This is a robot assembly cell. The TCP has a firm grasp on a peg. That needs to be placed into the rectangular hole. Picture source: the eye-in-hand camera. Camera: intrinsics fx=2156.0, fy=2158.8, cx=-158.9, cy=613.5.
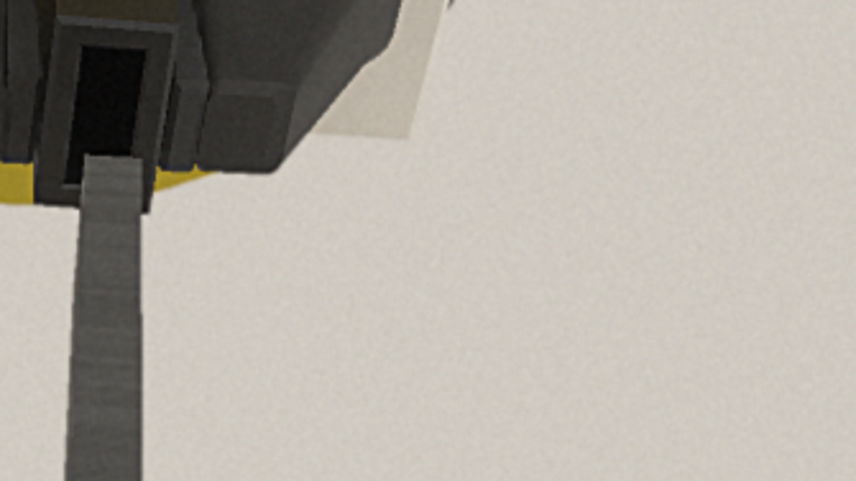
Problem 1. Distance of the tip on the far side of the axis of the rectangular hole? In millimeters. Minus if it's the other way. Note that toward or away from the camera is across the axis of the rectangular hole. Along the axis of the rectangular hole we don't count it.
+2
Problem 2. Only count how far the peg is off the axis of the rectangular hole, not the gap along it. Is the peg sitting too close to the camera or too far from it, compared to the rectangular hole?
Too far
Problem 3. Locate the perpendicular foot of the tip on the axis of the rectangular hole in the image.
(108,197)
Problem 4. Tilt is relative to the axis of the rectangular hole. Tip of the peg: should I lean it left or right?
Left.
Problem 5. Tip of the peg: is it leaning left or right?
Right.
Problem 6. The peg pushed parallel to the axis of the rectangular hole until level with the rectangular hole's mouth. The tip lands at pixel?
(102,143)
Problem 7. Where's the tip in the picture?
(106,220)
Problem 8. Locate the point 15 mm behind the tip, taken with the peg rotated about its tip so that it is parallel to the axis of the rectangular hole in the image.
(113,345)
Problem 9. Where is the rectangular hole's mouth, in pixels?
(104,120)
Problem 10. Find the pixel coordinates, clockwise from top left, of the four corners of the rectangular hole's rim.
(81,47), (146,53), (125,190), (64,185)
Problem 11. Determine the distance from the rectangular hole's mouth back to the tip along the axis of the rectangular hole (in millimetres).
11
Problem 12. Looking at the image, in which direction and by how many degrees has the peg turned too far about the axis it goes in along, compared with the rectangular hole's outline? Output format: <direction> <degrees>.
counterclockwise 2
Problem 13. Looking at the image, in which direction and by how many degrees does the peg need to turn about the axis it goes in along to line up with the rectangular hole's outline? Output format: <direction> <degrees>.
clockwise 2
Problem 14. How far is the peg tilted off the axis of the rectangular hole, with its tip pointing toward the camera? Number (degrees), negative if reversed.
-1
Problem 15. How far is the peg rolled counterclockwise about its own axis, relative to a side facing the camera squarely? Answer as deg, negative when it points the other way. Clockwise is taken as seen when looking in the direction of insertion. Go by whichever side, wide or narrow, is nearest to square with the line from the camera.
-4
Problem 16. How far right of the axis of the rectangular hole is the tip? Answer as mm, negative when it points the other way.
0
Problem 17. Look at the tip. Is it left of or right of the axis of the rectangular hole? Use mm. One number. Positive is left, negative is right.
0
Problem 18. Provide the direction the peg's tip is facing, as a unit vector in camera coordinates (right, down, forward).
[0.11, -0.60, 0.79]
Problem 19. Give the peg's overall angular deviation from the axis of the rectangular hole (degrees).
2
